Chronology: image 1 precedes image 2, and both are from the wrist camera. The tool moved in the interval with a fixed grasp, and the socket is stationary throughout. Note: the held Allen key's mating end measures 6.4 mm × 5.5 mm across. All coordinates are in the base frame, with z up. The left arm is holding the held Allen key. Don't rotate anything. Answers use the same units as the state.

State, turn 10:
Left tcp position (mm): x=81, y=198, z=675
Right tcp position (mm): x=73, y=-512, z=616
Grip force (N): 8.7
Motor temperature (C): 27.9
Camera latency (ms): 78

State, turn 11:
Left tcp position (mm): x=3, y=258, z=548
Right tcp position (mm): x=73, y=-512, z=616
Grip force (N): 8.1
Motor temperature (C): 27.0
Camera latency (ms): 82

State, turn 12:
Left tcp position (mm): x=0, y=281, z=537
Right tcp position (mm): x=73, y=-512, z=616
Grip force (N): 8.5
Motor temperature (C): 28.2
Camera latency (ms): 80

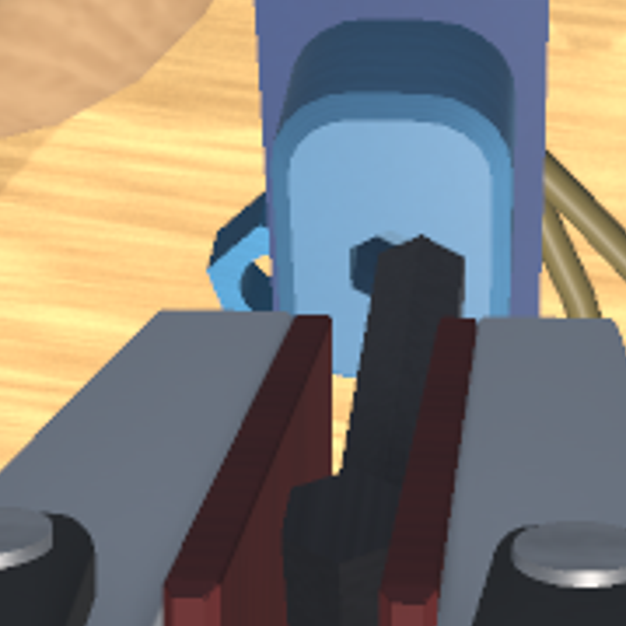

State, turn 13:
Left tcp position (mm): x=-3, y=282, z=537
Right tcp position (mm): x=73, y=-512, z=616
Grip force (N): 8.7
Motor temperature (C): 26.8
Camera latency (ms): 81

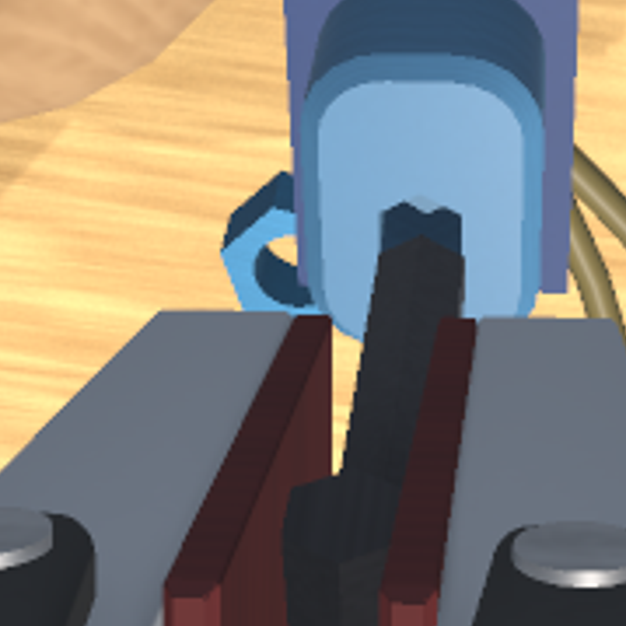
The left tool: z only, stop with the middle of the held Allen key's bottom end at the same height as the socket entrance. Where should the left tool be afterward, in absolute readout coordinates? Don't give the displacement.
x=-3, y=282, z=528
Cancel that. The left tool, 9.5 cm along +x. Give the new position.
x=92, y=282, z=537
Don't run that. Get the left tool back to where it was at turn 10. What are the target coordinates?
x=81, y=198, z=675
